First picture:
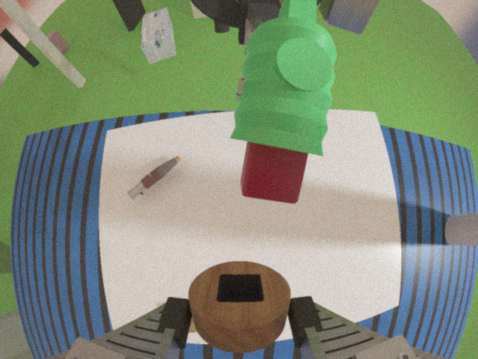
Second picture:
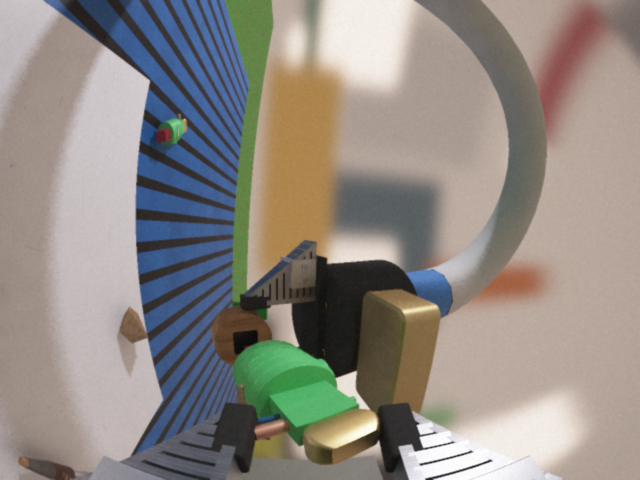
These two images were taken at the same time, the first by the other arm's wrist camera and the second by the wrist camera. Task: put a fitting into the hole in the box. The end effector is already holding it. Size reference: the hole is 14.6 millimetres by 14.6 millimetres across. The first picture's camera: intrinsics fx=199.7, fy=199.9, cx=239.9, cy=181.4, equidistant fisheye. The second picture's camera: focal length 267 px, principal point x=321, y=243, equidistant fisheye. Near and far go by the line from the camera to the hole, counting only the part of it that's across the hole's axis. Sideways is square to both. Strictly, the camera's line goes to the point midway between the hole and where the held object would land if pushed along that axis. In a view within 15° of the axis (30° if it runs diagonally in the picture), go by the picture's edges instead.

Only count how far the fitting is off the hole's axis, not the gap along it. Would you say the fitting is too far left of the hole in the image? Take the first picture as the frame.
No
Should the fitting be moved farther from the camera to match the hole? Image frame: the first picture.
No
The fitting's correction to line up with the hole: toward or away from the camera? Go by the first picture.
Toward
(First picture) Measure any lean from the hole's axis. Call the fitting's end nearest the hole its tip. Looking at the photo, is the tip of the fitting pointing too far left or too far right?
It's pointing too far left.
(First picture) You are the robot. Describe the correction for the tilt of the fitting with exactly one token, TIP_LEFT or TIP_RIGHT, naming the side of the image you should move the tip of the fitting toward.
TIP_RIGHT
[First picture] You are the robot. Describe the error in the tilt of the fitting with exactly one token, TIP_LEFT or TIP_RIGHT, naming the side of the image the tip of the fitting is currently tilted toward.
TIP_LEFT
